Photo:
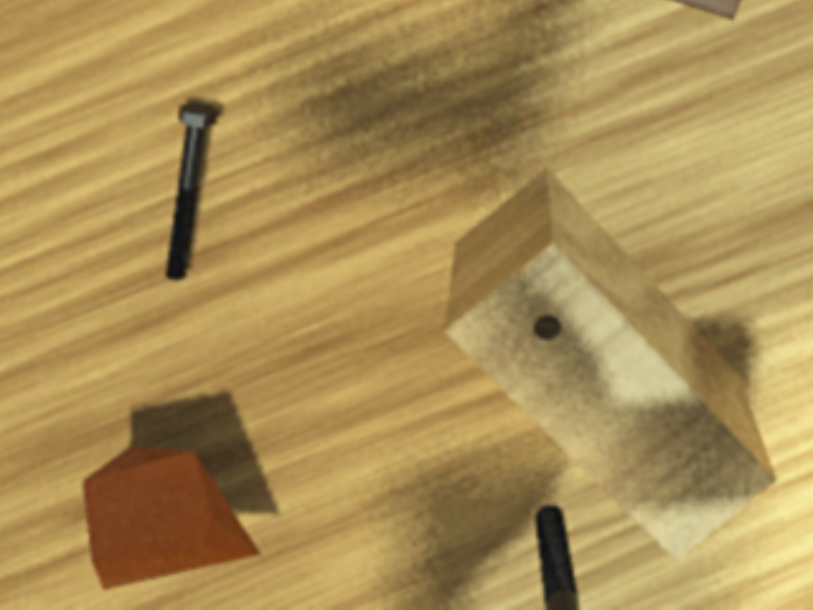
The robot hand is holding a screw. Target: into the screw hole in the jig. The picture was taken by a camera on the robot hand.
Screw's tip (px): (549, 517)
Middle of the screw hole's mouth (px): (547, 327)
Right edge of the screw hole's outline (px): (561, 326)
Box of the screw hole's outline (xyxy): [533, 315, 561, 340]
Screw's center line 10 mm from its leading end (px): (557, 575)
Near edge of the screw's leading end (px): (548, 503)
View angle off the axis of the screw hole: 28°
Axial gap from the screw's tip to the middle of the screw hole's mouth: 38 mm
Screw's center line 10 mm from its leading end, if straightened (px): (552, 590)
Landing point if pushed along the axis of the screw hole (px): (540, 328)
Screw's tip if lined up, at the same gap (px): (558, 517)
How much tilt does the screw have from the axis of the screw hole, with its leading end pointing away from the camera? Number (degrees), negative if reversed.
8
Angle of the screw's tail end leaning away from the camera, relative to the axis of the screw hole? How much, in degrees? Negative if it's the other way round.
-8
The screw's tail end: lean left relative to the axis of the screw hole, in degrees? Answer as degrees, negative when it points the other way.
-3
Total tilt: 8°
